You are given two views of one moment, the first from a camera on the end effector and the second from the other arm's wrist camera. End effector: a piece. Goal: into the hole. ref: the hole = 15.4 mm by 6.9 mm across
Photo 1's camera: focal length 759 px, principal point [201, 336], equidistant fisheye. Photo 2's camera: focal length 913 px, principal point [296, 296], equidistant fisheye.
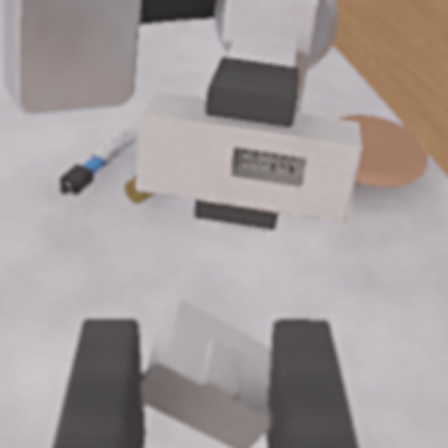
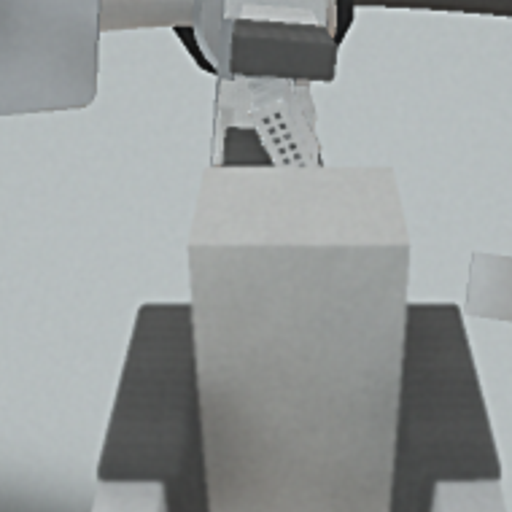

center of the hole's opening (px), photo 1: [268, 167]
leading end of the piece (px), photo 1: [215, 338]
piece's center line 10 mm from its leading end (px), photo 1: [207, 384]
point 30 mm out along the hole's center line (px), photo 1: [257, 234]
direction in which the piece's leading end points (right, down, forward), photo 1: [0.12, -0.59, 0.80]
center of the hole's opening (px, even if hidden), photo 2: [286, 392]
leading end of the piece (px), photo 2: [284, 143]
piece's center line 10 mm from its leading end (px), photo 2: [285, 123]
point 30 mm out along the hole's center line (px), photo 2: [288, 257]
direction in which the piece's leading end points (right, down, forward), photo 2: [0.00, 0.52, -0.86]
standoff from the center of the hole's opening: 62.8 mm
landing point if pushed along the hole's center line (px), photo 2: [277, 367]
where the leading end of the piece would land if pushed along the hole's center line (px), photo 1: [252, 160]
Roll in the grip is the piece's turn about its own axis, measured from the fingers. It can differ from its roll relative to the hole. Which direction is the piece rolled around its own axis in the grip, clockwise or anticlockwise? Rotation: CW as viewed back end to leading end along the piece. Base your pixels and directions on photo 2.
clockwise
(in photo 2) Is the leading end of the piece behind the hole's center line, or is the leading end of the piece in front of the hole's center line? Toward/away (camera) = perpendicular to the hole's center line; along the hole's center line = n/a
in front
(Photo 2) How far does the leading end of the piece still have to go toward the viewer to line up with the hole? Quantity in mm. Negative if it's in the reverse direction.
-3.4
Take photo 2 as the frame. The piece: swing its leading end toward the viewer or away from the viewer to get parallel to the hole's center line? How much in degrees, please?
1° away
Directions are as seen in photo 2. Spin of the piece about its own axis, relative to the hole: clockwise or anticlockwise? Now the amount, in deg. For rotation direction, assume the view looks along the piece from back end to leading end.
24° clockwise
